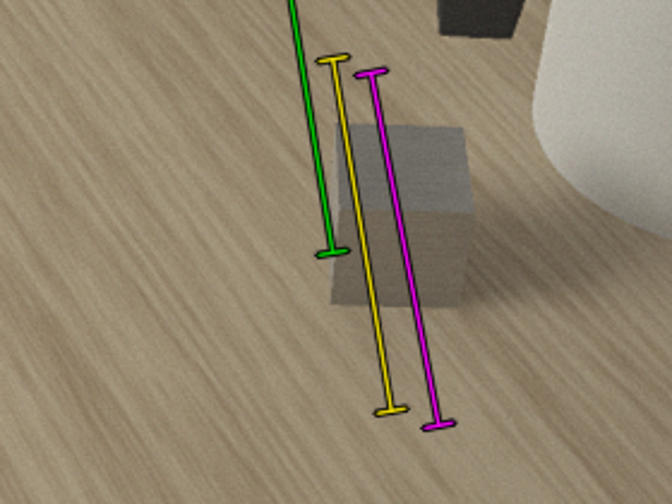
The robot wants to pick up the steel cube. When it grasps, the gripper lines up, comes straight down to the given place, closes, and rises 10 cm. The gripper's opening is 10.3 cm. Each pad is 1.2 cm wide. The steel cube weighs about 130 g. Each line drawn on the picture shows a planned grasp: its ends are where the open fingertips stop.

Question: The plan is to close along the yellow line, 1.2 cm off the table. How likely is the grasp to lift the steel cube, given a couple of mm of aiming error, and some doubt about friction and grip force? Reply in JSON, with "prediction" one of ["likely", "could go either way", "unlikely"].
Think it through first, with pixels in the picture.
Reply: Open fingertips: (333, 59) and (391, 410)
Way in: clear.
The fingers overlap it by 1.3 cm from their tips.
Width at the pads: 2.5 cm
Once gripped, the pads press on it head-on.
Weight: about 130 g
Center of mass: (397, 215), 0.9 cm horizontally from the middle of where it's gripped
The pads can hold that.
Answer: {"prediction": "likely"}
